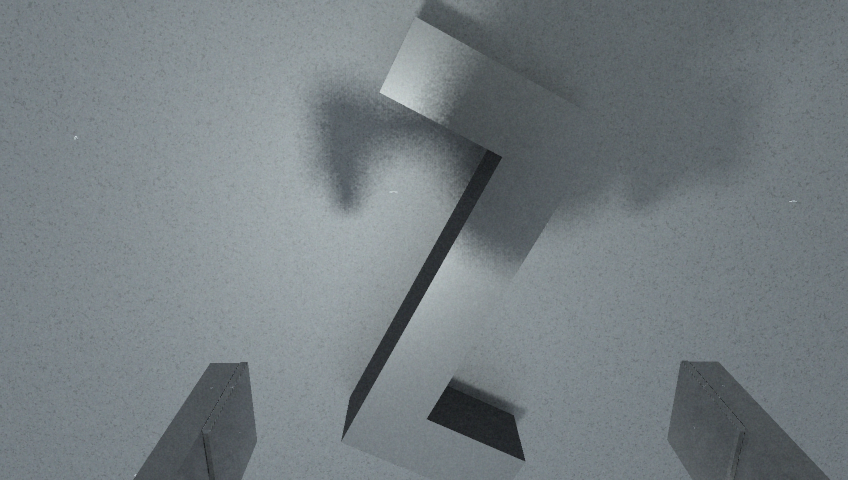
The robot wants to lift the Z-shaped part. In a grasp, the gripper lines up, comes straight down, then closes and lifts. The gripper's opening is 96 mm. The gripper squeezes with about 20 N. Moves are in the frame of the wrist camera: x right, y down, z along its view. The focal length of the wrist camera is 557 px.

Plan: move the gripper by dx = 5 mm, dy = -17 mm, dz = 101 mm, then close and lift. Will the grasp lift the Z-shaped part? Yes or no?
Yes

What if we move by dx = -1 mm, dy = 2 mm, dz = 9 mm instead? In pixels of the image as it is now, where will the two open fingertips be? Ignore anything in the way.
(261, 397) and (654, 396)

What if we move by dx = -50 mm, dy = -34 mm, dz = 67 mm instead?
(169, 249) and (444, 248)

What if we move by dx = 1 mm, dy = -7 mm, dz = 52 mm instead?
(307, 333) and (604, 332)

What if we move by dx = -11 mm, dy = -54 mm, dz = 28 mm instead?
(245, 178) and (590, 178)

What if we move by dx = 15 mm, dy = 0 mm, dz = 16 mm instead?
(330, 384) and (704, 382)

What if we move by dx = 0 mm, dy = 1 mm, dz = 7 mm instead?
(262, 396) and (659, 395)
